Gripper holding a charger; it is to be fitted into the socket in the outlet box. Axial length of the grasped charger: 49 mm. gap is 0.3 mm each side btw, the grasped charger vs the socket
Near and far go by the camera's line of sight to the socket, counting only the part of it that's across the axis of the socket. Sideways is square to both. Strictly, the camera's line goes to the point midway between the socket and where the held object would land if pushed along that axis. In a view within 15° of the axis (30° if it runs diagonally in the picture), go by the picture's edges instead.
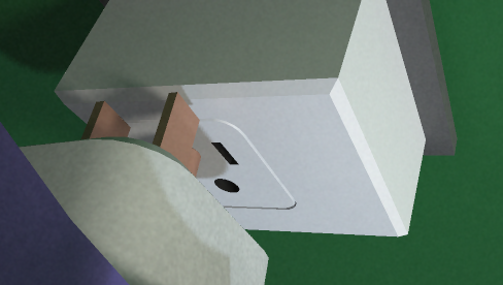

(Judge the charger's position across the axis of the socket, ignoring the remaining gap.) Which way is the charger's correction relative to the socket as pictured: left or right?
Right
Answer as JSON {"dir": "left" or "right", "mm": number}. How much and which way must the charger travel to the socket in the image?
{"dir": "right", "mm": 9.3}
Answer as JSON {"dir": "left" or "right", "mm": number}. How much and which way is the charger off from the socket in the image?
{"dir": "left", "mm": 9.3}
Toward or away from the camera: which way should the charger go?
Away from the camera
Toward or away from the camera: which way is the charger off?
Toward the camera
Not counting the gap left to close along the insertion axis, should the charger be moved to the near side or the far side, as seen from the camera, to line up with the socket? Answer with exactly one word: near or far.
far
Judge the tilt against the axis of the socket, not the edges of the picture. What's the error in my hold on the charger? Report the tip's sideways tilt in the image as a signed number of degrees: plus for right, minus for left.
-6°
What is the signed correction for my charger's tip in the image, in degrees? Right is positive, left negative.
6°
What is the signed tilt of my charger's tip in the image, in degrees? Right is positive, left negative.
-6°
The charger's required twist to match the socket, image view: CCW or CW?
CCW
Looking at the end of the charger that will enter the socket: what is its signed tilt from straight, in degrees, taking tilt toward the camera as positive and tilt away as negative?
-5°
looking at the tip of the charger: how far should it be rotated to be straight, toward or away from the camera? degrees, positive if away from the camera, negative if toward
-5°
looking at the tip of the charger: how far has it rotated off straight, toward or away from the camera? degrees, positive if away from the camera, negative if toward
+5°
